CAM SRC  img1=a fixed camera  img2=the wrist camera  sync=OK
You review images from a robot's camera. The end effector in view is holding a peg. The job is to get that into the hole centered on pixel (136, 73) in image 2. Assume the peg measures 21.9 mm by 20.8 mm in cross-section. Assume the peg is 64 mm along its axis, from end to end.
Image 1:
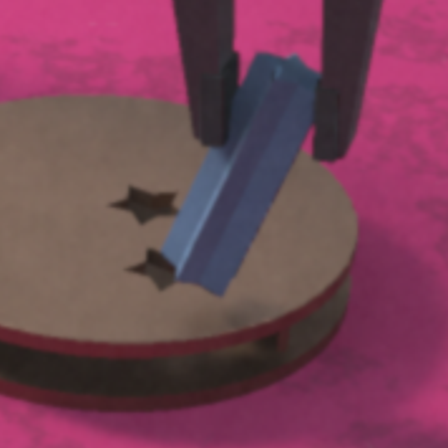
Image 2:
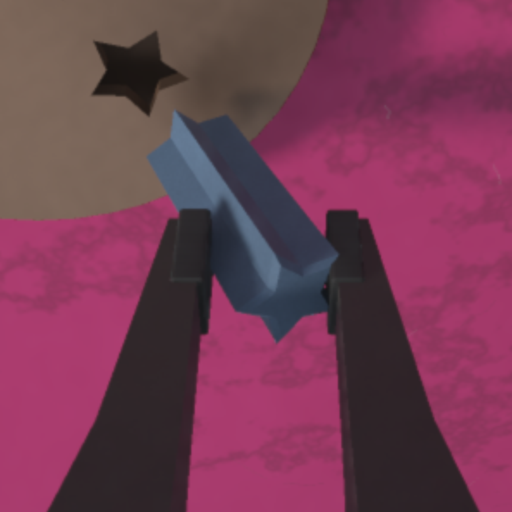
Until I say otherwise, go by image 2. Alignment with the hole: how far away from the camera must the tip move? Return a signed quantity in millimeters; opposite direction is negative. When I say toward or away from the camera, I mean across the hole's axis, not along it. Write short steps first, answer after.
Image 2: tip at (190, 144), hole at (136, 73)
Image 1: tip at (196, 274), hole at (167, 268)
Let g be the gap along the axis, d the offset away from image 2's camera, and s the offset to the right in image 2
s ≈ 13.8 mm
In image 2 it looks 15.4 mm out along the axis: 0.52 g + 0.85 d - 0.05 s = 15.4
In image 1 it looks -1.0 mm out along the axis: 0.86 g - 0.47 d - 0.19 s = -1.0
Solving: g = 9.2 mm, d = 13.3 mm
So: -13.3
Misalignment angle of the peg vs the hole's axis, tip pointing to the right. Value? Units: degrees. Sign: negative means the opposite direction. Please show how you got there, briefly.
Tip at (190, 144)
50 mm back along its center line: (267, 257)
If it were straight, that would be at (190, 290)
The difference has a component of 74.4 px to the right
At about 5.02 px/mm, that's 74.4 / 5.02 = 14.8 mm
Its rear end leans asin(14.8 / 50) = 17° that way, so its tip points to the left
So: -17
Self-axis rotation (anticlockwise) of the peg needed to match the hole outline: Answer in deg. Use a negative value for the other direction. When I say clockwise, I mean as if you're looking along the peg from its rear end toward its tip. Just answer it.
26
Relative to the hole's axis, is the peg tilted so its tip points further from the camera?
yes
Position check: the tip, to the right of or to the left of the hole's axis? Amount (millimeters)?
13.8 mm right
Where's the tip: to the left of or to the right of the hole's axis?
right
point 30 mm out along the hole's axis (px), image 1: (175, 172)
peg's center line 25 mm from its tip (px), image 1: (234, 198)
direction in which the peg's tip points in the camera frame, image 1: [-0.39, 0.74, 0.55]
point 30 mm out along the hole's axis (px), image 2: (128, 146)
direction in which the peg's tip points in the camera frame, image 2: [-0.40, -0.50, 0.77]
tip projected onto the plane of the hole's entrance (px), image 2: (190, 123)
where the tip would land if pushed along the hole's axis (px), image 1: (193, 304)
